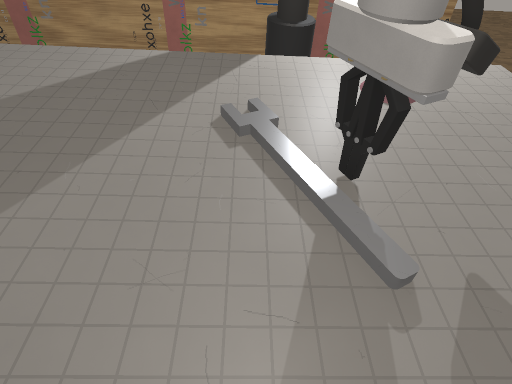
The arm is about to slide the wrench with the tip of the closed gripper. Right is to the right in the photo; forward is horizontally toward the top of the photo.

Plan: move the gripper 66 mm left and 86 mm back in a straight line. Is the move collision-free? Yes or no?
No
